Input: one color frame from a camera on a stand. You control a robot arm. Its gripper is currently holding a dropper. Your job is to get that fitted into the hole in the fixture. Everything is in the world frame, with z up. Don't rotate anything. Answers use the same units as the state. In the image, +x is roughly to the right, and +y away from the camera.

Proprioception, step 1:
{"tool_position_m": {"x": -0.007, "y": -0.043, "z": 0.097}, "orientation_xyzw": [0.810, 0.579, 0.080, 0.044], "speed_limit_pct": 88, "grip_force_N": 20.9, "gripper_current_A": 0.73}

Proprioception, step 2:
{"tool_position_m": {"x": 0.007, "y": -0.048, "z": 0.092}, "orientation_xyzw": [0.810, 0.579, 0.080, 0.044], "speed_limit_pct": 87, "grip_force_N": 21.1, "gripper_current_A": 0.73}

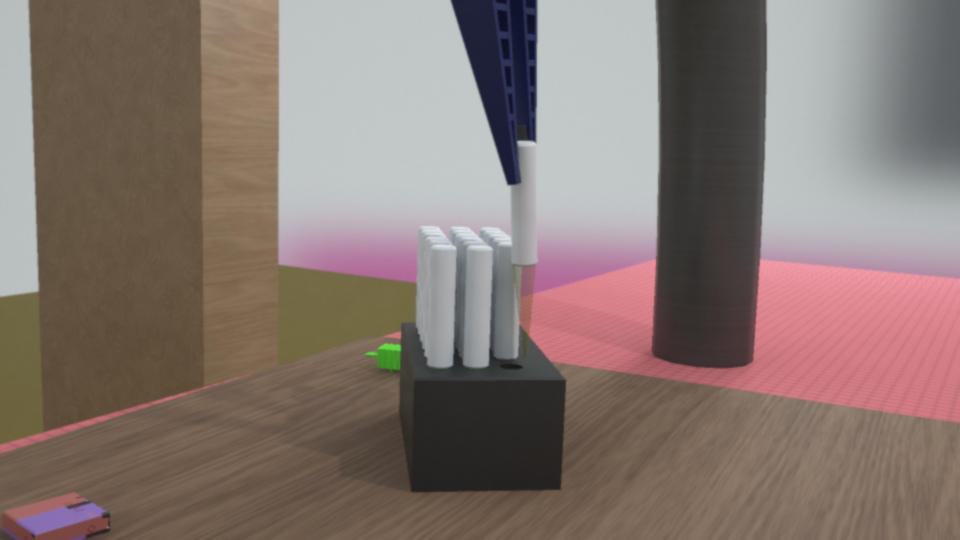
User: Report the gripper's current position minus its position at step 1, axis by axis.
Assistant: {"x": 0.014, "y": -0.005, "z": -0.005}
